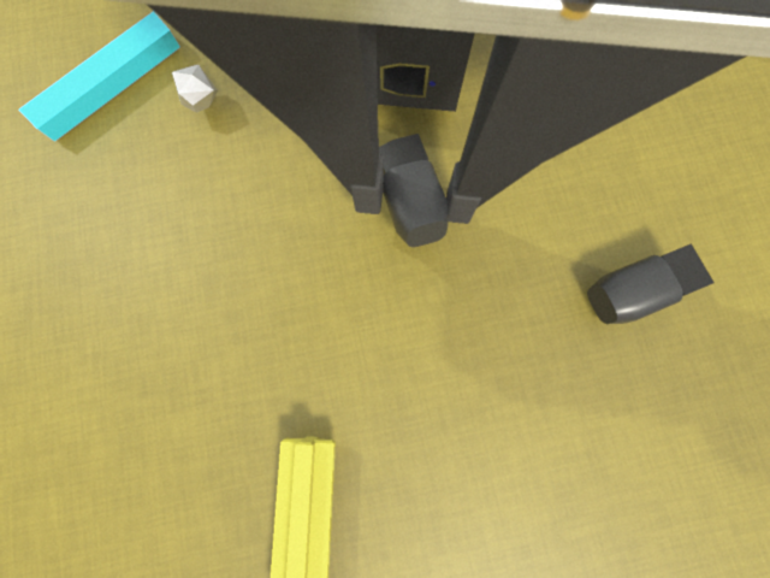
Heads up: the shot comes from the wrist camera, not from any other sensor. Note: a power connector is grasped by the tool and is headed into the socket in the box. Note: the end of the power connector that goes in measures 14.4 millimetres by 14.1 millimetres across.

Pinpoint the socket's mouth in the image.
[403, 80]

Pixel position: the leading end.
[397, 152]

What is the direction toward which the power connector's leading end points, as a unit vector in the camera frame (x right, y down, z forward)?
[-0.27, -0.89, 0.38]

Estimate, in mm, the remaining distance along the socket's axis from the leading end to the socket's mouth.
28.0 mm

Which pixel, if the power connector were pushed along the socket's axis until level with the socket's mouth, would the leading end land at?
[406, 80]

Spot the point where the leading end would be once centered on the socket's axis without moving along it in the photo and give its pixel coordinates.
[395, 152]

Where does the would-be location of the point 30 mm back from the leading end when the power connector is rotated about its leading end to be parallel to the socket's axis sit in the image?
[387, 236]

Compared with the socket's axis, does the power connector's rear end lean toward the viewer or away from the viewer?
Toward

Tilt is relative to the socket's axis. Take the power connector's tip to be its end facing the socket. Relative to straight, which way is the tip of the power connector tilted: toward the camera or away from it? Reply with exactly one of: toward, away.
away

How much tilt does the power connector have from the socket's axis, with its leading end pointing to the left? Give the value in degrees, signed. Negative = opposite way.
22

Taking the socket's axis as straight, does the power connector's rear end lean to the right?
Yes

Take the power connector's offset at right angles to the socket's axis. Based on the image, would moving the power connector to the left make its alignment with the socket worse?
No

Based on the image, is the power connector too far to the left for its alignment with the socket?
No

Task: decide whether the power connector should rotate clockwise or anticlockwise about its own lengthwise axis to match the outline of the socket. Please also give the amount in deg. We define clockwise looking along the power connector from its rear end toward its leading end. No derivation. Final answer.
0 degrees
